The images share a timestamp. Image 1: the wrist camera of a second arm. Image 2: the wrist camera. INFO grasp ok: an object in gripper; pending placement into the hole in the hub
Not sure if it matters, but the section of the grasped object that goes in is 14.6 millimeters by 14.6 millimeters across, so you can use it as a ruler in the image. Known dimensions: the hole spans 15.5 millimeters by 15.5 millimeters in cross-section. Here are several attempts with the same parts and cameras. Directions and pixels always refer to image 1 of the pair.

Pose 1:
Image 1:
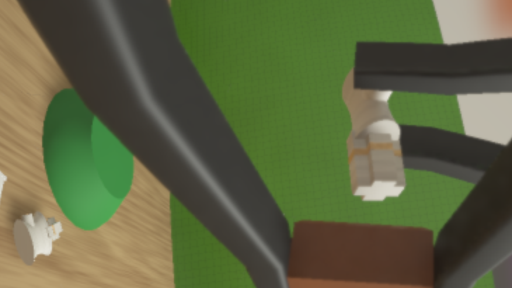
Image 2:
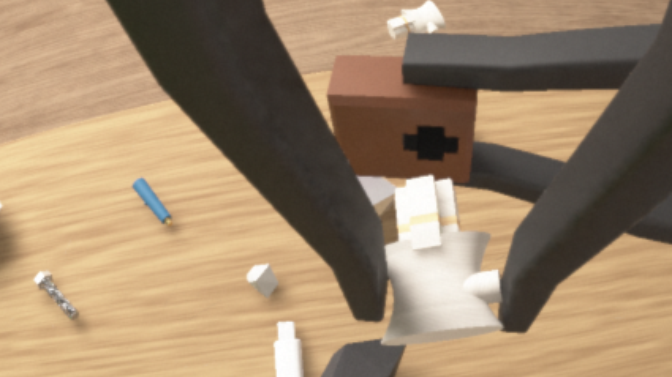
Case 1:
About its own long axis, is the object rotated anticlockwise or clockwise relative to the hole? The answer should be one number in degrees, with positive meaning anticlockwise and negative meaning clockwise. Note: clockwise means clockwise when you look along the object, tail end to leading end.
13

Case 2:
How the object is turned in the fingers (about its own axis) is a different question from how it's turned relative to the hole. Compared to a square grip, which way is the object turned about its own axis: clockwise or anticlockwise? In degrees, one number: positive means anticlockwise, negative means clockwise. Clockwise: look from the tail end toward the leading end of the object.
12

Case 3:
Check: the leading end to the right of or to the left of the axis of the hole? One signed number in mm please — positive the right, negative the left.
2.1

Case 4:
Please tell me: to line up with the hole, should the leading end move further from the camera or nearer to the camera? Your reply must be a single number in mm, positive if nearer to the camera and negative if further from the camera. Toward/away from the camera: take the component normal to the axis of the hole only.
0.1

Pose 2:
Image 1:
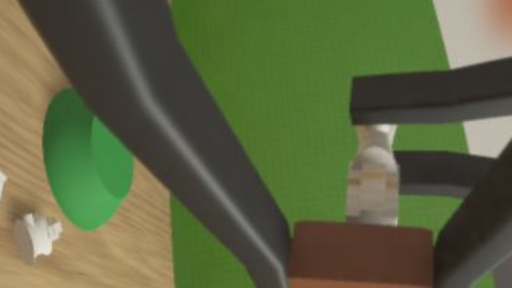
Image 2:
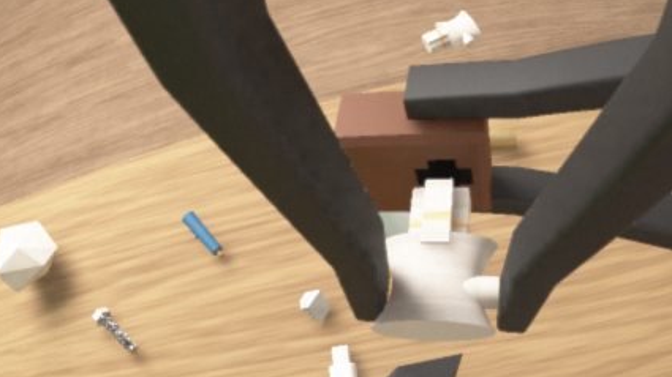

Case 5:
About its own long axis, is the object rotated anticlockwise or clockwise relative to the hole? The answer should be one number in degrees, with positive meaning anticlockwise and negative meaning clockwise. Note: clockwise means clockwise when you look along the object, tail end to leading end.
0

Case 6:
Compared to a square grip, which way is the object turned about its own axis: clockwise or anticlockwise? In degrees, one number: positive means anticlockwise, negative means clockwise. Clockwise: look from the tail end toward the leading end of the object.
8

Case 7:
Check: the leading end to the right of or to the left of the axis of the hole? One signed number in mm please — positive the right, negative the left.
0.2

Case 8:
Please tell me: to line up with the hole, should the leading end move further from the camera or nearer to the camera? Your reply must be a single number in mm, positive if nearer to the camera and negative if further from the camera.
0.1

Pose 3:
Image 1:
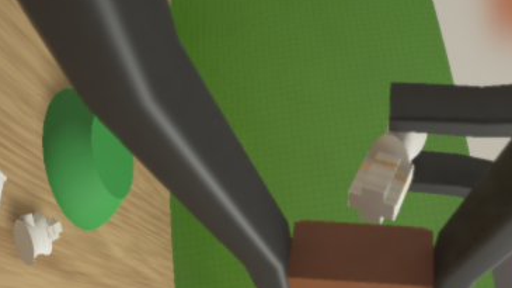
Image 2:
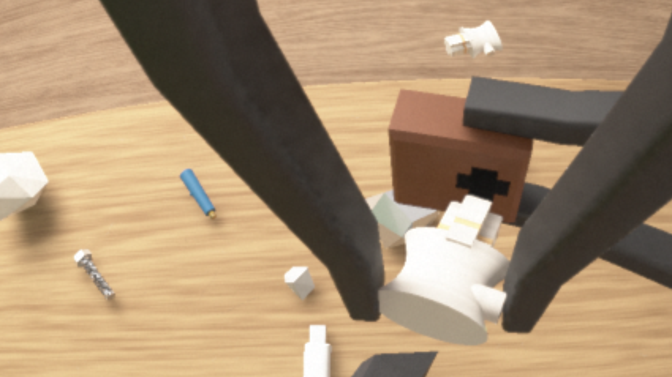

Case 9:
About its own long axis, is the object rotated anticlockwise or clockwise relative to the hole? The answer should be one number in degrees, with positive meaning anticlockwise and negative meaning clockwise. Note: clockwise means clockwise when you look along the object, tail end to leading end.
0

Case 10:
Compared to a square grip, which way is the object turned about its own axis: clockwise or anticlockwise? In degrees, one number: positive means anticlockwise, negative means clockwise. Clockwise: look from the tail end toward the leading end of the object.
-3

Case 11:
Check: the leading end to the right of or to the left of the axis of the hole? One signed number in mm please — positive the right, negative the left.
0.0

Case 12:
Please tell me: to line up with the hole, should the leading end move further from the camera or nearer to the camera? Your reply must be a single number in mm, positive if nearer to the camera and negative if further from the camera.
0.3

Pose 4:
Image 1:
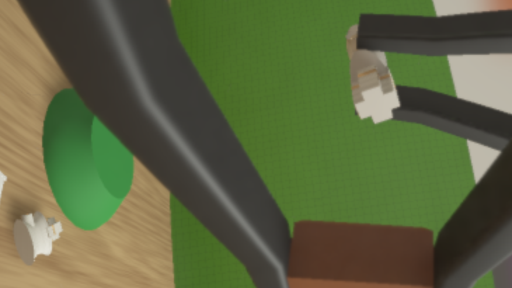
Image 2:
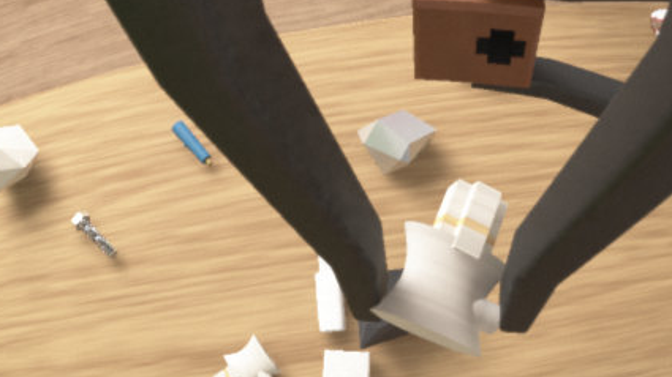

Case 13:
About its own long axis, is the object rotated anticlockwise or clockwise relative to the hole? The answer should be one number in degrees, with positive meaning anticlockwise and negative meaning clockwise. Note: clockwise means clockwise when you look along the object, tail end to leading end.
-21

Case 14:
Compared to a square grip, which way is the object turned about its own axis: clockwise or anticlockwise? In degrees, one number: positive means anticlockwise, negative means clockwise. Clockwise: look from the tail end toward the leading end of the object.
-20

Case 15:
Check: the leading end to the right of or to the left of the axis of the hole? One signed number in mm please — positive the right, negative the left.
0.2

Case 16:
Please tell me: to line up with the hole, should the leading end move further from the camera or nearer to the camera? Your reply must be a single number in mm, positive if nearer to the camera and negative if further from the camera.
5.3
